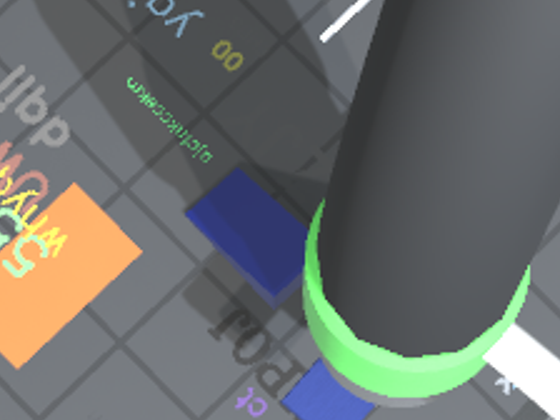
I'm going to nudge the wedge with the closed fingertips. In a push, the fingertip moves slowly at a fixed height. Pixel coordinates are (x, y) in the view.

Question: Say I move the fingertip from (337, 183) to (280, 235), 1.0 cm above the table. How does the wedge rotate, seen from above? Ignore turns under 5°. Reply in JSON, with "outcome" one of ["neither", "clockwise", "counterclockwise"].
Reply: {"outcome": "neither"}
